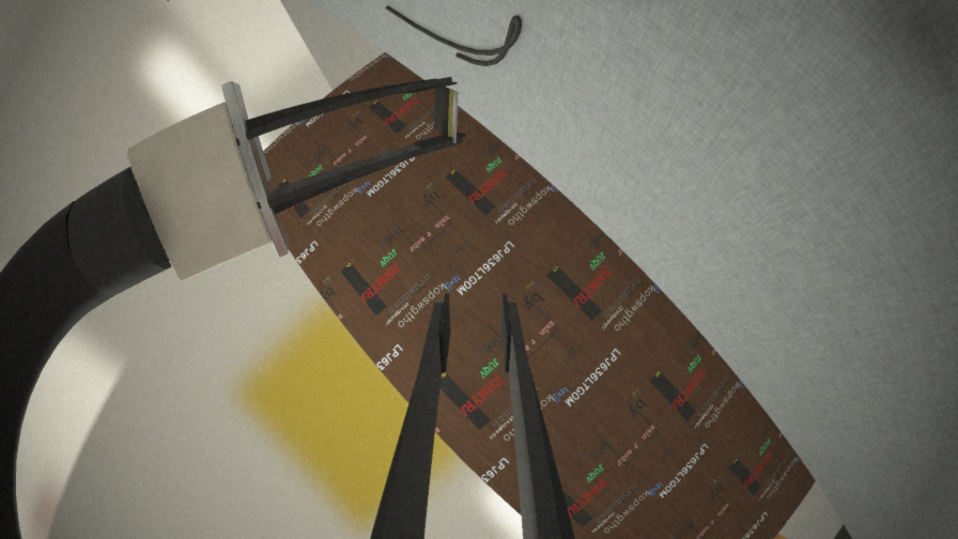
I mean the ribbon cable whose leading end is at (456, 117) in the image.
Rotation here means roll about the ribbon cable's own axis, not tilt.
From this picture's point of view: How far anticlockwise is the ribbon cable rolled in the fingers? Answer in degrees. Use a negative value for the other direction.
-9

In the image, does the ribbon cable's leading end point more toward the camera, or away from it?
Toward

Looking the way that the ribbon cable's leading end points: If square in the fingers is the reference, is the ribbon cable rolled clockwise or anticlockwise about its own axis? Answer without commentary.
Anticlockwise

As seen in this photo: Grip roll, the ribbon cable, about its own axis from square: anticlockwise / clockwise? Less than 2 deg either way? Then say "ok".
Clockwise
